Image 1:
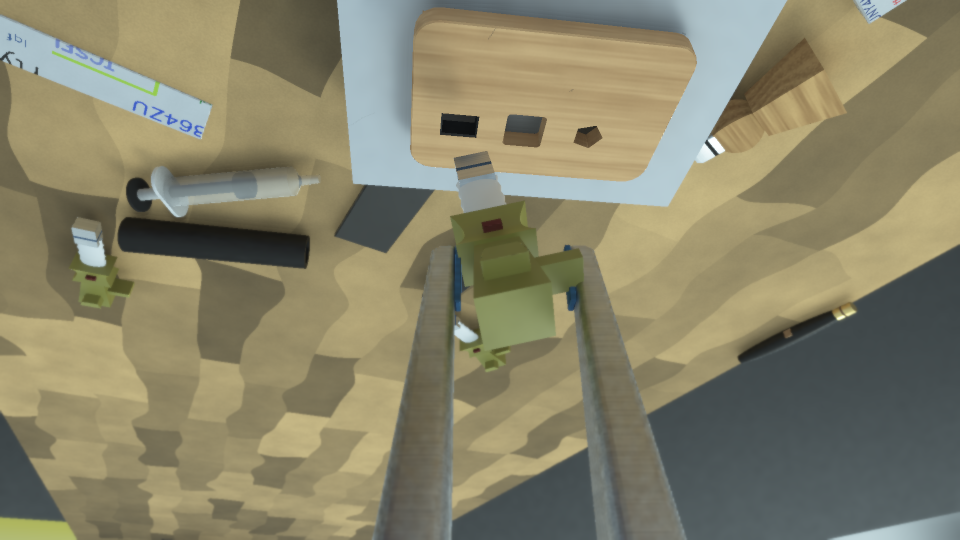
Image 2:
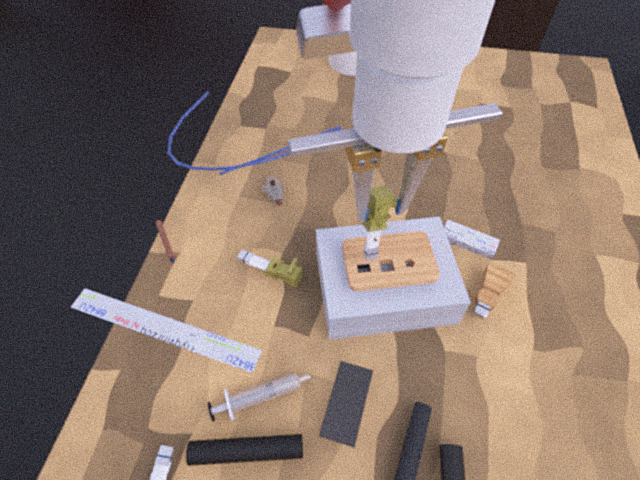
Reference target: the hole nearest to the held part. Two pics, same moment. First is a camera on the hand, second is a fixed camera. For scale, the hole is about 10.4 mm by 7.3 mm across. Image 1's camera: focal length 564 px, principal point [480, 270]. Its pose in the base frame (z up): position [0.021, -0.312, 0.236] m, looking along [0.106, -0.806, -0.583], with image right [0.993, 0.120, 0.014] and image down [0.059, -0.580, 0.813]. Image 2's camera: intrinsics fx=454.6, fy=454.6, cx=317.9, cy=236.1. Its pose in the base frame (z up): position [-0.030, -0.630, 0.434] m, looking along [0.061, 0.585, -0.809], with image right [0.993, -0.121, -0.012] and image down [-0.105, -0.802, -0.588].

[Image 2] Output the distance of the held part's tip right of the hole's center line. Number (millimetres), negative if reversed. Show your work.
Leading end at [369, 258], hole at [363, 268]
Gap along the axis ≈ 15.8 mm
Pushed straight in, it lands at [368, 268]
Its miss has a component of 4.5 px right
Scale that way ≈ 1.16 px/mm
Offset = 4.5 / 1.16 = 3.9 mm
Final answer: 3.9
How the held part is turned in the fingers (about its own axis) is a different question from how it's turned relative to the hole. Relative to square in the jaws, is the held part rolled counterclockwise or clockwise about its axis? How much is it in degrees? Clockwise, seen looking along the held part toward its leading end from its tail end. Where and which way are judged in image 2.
Counterclockwise, 9°
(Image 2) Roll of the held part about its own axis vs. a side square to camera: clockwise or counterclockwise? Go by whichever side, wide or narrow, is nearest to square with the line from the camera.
Counterclockwise
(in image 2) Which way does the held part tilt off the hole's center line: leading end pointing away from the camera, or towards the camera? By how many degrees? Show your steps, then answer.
Leading end at [369, 258]
50 mm back along its center line: [378, 208]
If it were straight, that would be at [375, 221]
The difference has a component of 14.9 px away from the camera
At about 1.02 px/mm, that's 14.9 / 1.02 = 14.6 mm
Its tail end leans asin(14.6 / 50) = 17° that way, so its leading end points towards the camera
Final answer: Towards, 17°
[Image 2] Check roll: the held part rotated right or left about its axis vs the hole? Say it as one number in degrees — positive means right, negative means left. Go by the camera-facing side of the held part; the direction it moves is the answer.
14
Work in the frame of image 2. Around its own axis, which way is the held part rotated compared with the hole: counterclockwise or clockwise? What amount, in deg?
Counterclockwise, 14°
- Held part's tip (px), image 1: [472, 164]
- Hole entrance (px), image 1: [459, 125]
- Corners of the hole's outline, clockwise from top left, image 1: [443, 114], [477, 117], [474, 136], [441, 133]
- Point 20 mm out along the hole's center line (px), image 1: [458, 172]
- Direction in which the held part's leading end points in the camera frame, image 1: [-0.15, -0.63, 0.77]
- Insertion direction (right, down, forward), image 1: [-0.01, -0.81, 0.58]
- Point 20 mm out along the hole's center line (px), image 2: [365, 255]
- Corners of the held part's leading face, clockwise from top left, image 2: [363, 256], [373, 254], [376, 259], [366, 261]
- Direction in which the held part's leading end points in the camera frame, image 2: [-0.06, 0.79, 0.61]
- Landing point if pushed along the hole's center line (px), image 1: [471, 128]
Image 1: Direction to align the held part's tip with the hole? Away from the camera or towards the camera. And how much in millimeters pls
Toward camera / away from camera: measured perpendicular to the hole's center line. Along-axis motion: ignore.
Towards, 0.9 mm
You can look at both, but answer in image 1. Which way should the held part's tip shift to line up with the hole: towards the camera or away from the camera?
Towards
